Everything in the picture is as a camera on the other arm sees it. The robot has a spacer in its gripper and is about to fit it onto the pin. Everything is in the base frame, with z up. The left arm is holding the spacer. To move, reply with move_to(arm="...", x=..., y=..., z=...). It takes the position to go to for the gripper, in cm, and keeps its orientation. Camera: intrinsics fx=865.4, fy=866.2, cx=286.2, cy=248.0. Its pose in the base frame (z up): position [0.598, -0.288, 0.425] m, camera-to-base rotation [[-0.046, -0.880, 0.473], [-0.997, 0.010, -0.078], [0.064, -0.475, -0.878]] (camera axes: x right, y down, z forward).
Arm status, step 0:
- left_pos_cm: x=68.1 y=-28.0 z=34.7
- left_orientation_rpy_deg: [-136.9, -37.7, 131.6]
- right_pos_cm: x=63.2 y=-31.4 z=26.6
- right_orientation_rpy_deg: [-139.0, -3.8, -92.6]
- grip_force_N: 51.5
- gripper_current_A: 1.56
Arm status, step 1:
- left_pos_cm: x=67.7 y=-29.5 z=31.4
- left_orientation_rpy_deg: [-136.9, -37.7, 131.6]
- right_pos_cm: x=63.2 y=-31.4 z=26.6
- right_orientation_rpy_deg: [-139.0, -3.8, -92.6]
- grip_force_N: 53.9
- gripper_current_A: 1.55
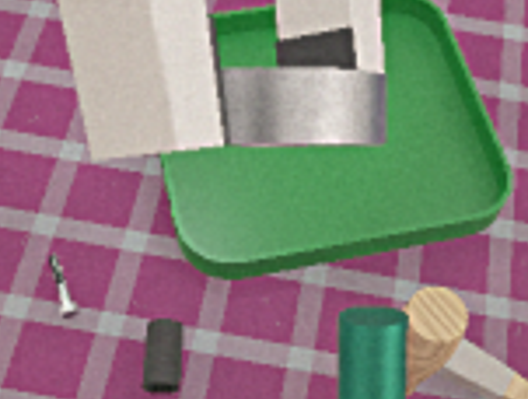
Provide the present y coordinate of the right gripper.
-31.4
